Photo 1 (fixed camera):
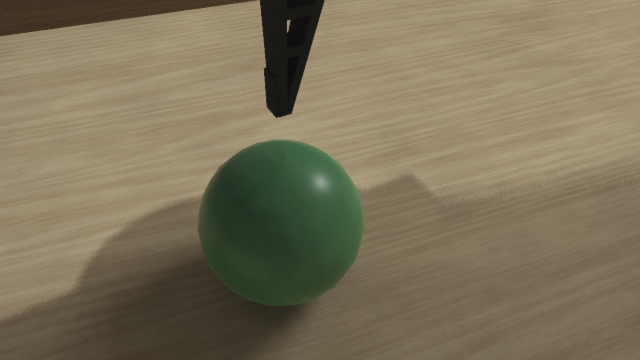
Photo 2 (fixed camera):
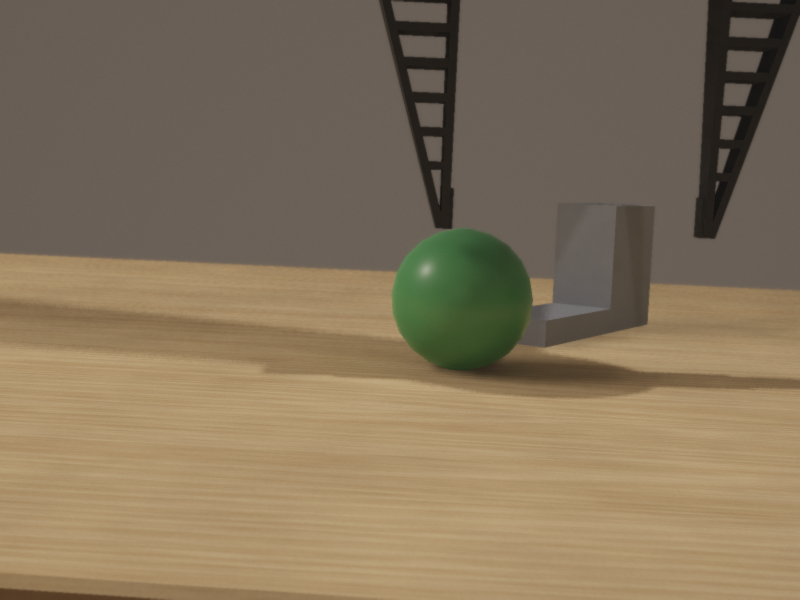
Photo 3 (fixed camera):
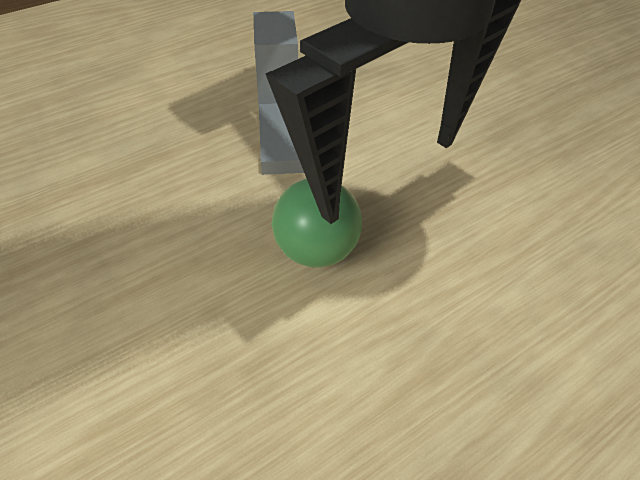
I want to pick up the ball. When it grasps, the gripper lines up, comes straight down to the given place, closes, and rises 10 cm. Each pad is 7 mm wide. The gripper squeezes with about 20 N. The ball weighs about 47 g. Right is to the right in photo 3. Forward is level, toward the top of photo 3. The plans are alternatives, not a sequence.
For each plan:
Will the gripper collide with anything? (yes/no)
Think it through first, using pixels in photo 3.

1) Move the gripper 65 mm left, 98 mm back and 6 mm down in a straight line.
Path of the gripper's tip: [391, 178] to [265, 329]
Height above the table: 54 mm to 48 mm
Nothing is in the way.
Answer: no

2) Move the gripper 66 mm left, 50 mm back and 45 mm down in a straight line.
Path of the gripper's tip: [391, 178] to [274, 295]
Height above the table: 54 mm to 9 mm
After 67 mm, a finger hits the ball at [359, 213].
Answer: yes
